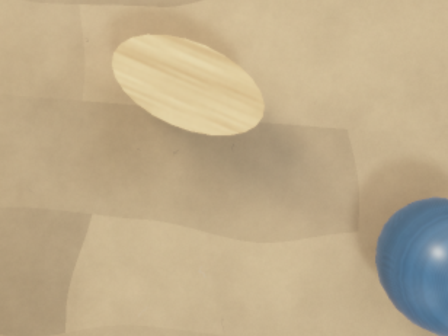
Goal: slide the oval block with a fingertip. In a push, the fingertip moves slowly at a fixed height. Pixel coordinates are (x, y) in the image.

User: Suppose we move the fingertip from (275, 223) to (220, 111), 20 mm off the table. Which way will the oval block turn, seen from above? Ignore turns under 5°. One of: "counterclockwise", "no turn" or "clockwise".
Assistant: counterclockwise
